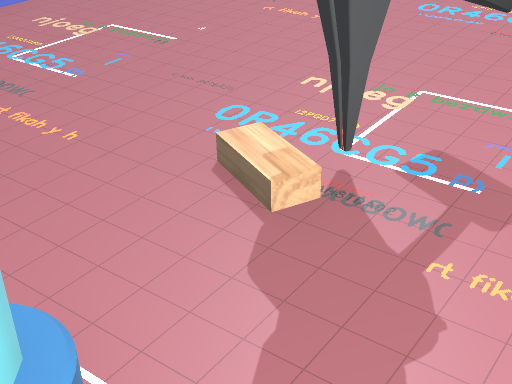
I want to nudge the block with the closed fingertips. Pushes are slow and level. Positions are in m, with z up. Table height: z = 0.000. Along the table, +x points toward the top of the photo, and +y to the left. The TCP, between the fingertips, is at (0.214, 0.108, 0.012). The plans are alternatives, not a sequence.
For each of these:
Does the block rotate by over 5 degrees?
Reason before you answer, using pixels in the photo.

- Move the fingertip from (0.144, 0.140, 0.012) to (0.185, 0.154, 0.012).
Center of mass: (265, 163)
Path: (301, 207) to (274, 171)
The line of the push goes through the center of mass.
That leaves almost no lever to turn it.
Answer: No

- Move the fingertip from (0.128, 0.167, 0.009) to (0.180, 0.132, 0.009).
Center of mass: (265, 163)
Path: (253, 229) to (310, 180)
Looking along the push, its line passes 0.033 m right of the center of mass.
Pushing on the right turns it counterclockwise.
Answer: Yes

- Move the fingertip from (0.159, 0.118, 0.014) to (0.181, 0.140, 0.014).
Center of mass: (265, 163)
Path: (339, 189) to (297, 171)
The line of the push goes through the center of mass.
That leaves almost no lever to turn it.
Answer: No

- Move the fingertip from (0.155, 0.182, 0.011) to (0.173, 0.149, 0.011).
Center of mass: (265, 163)
Path: (225, 200) to (283, 184)
Looking along the push, its line passes 0.029 m right of the center of mass.
Pushing on the right turns it counterclockwise.
Answer: Yes

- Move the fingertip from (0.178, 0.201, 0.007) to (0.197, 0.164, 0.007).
Center of mass: (265, 163)
Path: (196, 187) to (257, 171)
The line of the push goes through the center of mass.
That leaves almost no lever to turn it.
Answer: No

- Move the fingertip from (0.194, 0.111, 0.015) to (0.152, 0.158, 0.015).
Center of mass: (265, 163)
Path: (345, 160) to (267, 197)
Looking along the push, its line passes 0.036 m left of the center of mass.
Pushing on the left turns it clockwise.
Answer: Yes
